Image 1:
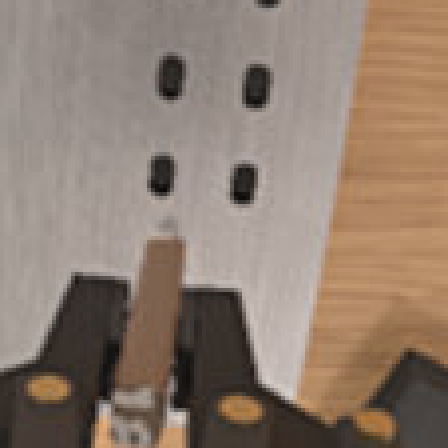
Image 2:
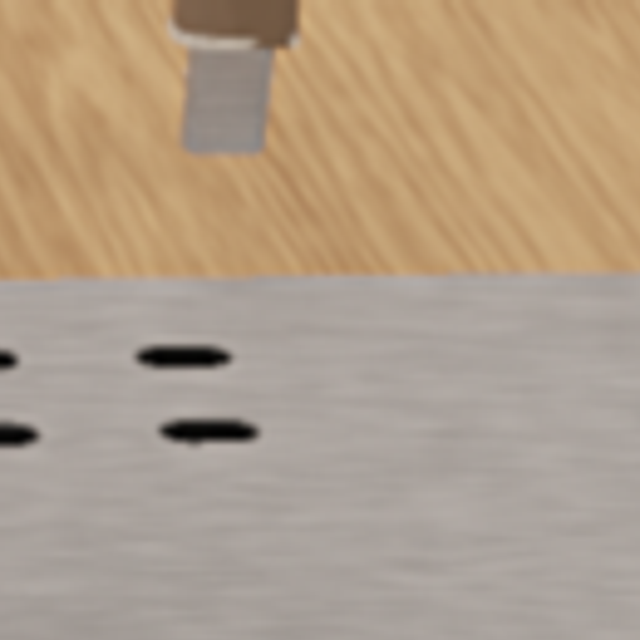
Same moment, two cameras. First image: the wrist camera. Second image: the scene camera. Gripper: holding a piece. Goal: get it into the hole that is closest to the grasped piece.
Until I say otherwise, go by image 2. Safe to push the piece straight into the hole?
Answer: Not yet. Tilt the piece's rear end 2 degrees to the left, pivoting on its tip. Move the piece 2.1 mm toward the viewer. Then push it straight in.
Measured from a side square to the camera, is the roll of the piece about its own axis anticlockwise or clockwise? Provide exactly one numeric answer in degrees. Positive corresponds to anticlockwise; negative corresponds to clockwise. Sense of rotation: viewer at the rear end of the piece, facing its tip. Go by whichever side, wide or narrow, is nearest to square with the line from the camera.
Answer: 11
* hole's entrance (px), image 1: (161, 175)
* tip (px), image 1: (169, 235)
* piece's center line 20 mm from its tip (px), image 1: (157, 302)
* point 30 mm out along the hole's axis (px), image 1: (152, 253)
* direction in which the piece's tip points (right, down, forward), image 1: [0.13, -0.54, 0.83]
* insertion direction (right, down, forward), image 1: [0.08, -0.52, 0.85]
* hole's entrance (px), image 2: (209, 431)
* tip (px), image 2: (221, 147)
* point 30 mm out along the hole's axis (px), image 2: (231, 74)
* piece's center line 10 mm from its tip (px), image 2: (234, 25)
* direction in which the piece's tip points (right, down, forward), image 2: [-0.08, 0.79, 0.61]
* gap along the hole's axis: 23.3 mm
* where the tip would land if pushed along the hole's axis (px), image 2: (204, 419)
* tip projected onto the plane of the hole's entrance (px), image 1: (174, 176)
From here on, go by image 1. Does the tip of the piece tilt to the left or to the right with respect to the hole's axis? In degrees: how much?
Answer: 2 degrees right
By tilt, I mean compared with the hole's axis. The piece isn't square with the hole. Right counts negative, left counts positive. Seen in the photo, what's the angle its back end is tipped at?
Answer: 2°
